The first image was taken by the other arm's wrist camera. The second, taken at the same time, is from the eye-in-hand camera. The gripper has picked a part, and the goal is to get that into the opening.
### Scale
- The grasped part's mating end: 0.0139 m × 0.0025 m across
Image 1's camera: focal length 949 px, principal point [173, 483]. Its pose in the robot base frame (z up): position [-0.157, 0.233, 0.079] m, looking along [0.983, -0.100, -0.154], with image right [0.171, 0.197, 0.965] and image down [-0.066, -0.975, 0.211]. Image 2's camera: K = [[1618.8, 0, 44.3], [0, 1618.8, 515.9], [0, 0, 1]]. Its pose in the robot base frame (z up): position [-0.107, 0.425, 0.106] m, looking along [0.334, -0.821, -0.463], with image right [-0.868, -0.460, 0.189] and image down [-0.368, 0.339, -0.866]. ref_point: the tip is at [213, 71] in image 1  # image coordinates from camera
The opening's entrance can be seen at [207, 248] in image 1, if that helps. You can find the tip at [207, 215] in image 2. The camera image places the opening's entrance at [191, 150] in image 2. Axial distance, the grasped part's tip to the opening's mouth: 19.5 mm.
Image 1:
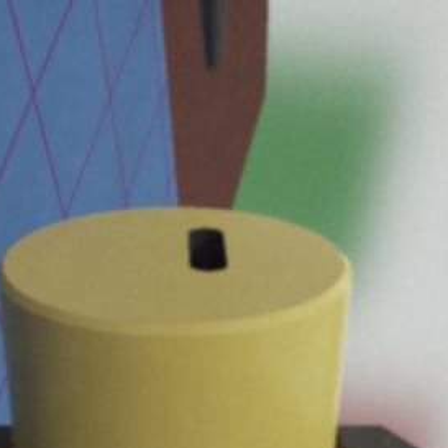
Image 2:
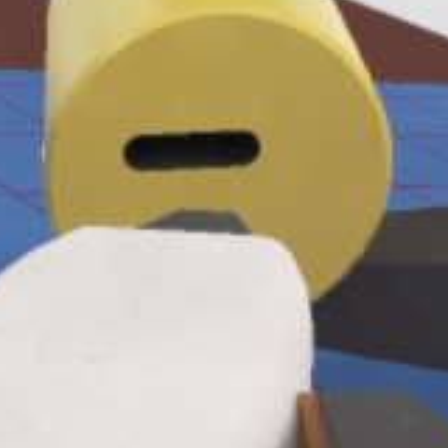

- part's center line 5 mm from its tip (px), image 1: [213, 19]
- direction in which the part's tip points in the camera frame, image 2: [0.29, -0.54, 0.79]

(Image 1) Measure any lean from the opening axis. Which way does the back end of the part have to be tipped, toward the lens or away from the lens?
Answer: Toward the lens

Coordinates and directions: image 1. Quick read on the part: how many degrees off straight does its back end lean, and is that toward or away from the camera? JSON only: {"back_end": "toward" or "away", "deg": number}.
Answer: {"back_end": "away", "deg": 16}
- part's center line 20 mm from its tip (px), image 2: [163, 299]
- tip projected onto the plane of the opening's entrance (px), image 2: [194, 148]

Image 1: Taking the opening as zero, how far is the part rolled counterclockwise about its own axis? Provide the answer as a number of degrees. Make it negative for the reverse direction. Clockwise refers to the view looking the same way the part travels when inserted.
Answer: 1
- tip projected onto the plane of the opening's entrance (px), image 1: [209, 249]
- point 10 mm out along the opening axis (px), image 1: [208, 161]
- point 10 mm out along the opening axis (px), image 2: [197, 183]

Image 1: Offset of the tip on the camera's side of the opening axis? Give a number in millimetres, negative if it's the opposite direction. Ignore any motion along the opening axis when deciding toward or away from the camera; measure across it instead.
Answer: 0.3

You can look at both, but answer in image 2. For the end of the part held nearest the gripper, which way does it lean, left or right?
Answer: left

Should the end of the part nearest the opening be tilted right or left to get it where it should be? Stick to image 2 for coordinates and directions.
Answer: left
